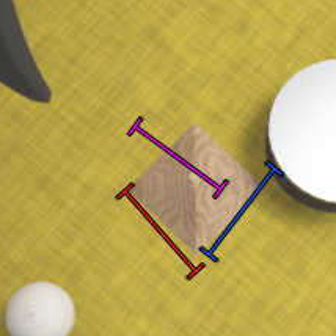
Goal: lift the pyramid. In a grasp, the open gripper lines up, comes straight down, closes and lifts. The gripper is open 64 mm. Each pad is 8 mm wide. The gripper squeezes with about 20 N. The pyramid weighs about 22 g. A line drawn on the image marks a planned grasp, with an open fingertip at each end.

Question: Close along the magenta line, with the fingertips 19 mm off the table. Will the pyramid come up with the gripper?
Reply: No
